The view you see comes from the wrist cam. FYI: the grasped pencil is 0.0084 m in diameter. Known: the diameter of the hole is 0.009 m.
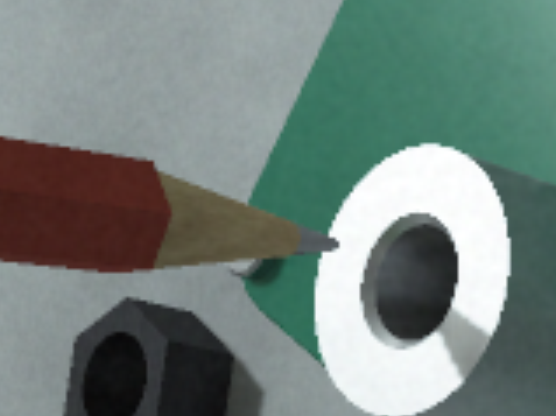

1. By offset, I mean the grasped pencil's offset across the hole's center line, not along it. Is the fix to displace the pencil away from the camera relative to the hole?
No
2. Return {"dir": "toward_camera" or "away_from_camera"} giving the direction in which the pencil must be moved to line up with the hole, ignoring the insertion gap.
{"dir": "toward_camera"}
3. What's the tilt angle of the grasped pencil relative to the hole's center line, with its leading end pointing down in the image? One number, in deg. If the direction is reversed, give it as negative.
-7
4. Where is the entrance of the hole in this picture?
[408, 280]
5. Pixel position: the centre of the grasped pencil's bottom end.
[335, 244]
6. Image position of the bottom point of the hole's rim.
[393, 338]
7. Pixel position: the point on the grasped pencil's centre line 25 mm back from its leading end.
[14, 201]
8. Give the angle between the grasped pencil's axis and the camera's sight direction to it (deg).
51°
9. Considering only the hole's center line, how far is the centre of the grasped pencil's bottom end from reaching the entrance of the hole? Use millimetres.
5.0 mm
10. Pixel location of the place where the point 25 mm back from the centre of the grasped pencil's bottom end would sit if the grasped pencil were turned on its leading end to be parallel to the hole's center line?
[18, 156]
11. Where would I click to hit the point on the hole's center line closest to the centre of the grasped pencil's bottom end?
[355, 266]
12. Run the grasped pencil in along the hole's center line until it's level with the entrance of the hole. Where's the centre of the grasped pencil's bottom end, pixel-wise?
[389, 259]
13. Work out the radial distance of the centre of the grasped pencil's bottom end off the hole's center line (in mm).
2.9 mm
